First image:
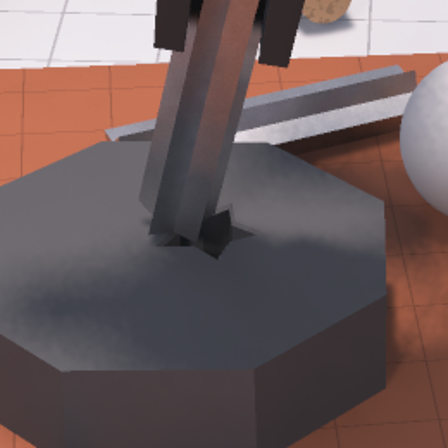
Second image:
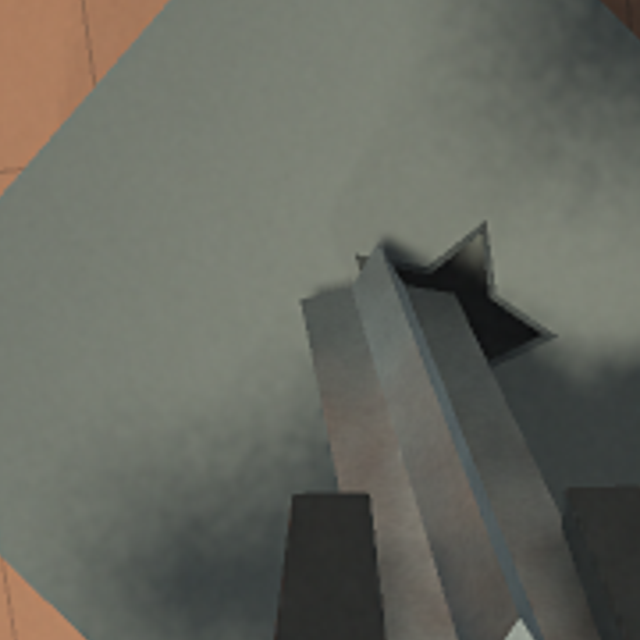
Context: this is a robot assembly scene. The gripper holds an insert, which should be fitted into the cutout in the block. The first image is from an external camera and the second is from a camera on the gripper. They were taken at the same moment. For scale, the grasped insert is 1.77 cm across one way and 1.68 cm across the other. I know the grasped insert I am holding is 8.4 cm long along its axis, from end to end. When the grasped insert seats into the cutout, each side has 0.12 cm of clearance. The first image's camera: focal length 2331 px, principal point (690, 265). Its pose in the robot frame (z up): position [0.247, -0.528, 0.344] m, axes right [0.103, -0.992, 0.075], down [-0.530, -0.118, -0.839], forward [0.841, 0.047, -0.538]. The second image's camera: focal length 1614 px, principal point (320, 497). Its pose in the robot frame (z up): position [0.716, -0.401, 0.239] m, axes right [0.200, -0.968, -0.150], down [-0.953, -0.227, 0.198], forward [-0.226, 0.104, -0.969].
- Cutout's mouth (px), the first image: (207, 230)
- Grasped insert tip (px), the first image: (175, 215)
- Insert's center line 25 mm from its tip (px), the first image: (193, 140)
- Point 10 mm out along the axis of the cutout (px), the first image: (205, 193)
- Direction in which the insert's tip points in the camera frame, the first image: [-0.32, 0.66, 0.68]
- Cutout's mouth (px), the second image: (442, 328)
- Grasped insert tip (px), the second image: (377, 320)
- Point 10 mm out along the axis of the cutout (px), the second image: (435, 337)
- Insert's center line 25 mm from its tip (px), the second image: (405, 404)
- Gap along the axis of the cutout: 0.3 cm
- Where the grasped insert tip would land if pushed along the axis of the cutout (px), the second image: (380, 318)
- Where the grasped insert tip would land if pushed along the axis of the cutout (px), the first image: (176, 227)
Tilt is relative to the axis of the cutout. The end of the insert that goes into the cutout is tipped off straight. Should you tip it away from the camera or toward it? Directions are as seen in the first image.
toward
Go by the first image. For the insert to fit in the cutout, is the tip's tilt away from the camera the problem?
Yes
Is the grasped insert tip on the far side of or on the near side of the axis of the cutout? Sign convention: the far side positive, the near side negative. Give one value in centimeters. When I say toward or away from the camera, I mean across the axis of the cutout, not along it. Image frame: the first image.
0.2
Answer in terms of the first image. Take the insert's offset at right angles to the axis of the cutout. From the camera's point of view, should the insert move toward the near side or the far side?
Toward the near side.
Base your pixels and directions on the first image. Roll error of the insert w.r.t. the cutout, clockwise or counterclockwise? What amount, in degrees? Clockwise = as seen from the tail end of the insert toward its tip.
21.5 deg counterclockwise
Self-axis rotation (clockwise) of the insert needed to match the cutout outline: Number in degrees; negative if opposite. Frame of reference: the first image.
21.5
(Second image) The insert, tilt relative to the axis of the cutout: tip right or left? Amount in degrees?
12.9 deg left
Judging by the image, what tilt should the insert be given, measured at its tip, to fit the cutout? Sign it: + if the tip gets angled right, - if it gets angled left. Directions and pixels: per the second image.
12.9°
